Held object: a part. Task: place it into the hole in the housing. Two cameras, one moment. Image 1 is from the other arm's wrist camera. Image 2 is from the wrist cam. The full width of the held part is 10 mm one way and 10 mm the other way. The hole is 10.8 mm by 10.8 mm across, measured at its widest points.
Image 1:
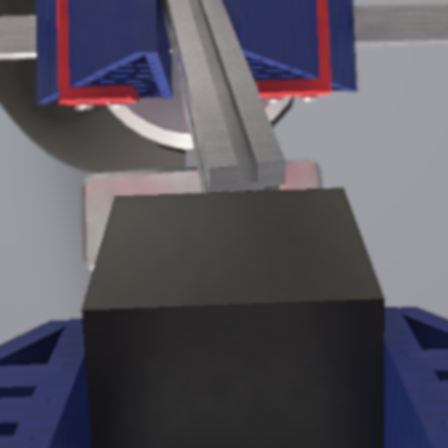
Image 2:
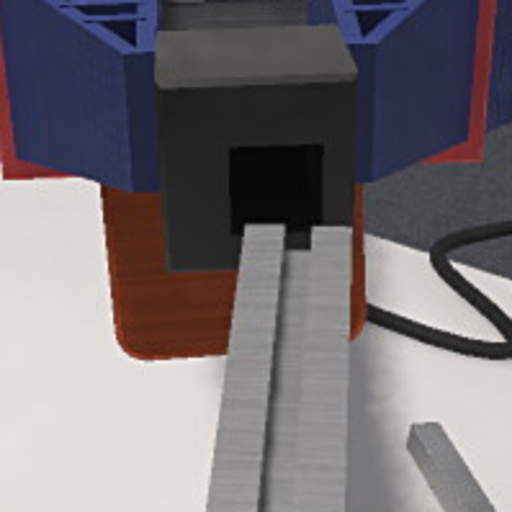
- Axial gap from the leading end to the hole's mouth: 24.9 mm
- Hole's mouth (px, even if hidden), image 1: (252, 281)
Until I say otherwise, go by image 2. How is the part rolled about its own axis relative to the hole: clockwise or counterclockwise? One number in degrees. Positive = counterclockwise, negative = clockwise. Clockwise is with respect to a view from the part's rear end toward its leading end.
0
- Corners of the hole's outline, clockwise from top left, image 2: (228, 147), (323, 143), (322, 232), (230, 236)
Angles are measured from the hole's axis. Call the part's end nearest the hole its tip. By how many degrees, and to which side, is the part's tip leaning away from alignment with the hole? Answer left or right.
9 degrees, right
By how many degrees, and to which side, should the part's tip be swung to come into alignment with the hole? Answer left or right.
9 degrees, left
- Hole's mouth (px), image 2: (276, 190)
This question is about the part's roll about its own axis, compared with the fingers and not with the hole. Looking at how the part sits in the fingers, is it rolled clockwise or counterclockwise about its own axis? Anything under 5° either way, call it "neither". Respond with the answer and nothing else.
neither
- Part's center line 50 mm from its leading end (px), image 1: (201, 44)
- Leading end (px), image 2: (298, 269)
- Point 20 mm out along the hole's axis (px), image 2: (290, 264)
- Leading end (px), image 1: (247, 197)
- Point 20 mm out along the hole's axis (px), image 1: (246, 200)
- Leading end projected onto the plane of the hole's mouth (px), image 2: (279, 176)
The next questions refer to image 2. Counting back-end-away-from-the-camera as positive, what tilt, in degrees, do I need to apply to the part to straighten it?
-9 degrees
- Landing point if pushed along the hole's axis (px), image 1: (256, 296)
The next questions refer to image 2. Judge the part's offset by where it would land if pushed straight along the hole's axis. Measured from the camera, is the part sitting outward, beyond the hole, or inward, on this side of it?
Inward
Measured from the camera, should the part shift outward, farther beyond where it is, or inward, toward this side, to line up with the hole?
Outward
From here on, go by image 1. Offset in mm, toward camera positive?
-1.7 mm
